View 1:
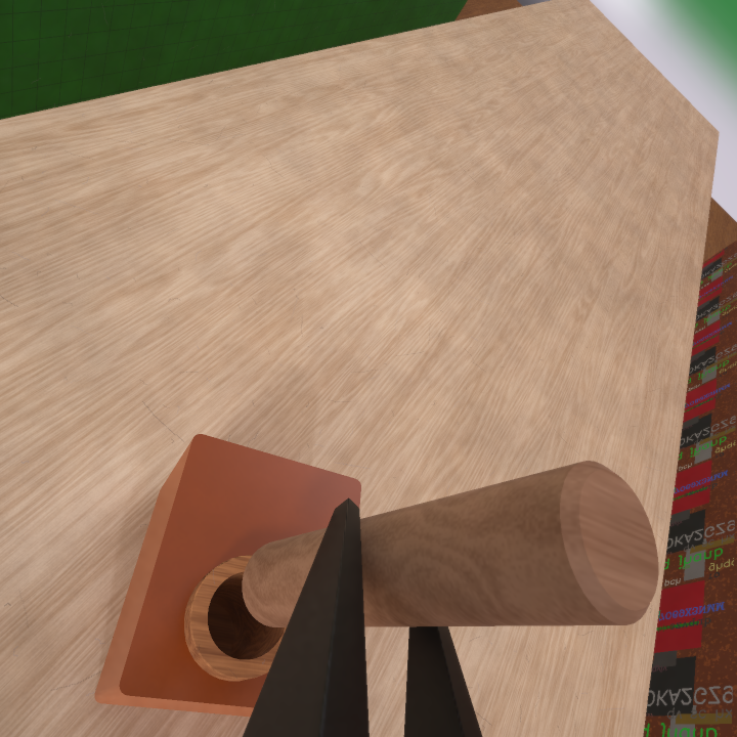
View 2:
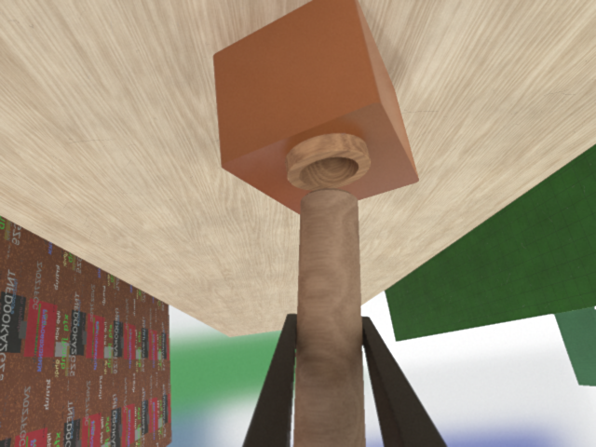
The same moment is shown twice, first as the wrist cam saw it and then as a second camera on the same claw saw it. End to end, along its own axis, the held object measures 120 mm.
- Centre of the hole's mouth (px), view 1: x=248, y=613
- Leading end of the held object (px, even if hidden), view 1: x=277, y=583
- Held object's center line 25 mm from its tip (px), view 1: x=317, y=577
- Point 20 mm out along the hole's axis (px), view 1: x=271, y=602
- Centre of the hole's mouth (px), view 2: x=328, y=172
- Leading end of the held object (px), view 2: x=329, y=199
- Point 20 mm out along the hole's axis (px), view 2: x=336, y=215
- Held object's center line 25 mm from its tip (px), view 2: x=329, y=252
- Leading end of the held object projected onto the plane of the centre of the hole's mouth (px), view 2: x=326, y=182
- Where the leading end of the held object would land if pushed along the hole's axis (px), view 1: x=268, y=588
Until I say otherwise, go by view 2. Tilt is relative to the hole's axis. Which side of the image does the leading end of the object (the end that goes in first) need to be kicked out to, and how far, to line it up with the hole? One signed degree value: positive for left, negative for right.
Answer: 9°
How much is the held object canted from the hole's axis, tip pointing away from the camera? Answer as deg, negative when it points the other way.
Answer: 3
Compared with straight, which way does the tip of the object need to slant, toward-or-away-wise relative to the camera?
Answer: Toward the camera
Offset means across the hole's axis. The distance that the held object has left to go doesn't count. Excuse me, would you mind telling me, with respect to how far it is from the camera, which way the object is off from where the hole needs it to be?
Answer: Too far from the camera
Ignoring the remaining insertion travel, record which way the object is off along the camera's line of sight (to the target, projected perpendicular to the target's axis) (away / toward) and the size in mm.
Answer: Away, 9.8 mm
